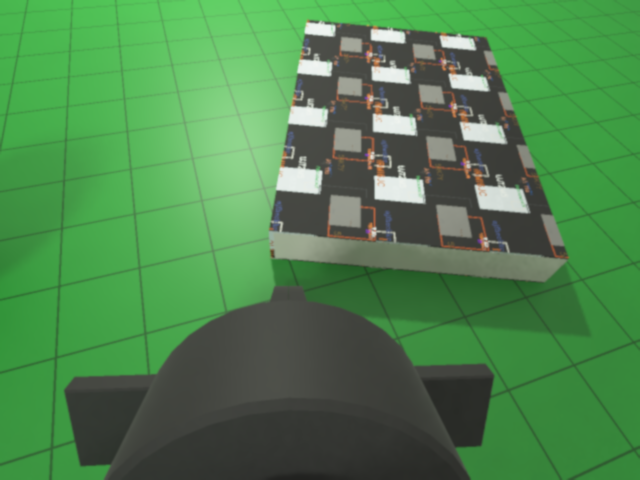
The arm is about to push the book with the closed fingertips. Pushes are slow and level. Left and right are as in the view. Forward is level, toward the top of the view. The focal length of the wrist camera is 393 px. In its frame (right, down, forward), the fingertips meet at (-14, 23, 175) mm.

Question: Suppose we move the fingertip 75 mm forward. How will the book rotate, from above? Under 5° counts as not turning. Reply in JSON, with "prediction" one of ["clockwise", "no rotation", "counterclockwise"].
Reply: {"prediction": "clockwise"}

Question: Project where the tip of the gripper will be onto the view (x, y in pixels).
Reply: (295, 173)

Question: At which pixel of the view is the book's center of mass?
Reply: (401, 124)

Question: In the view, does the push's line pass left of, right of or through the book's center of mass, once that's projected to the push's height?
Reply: Left of it
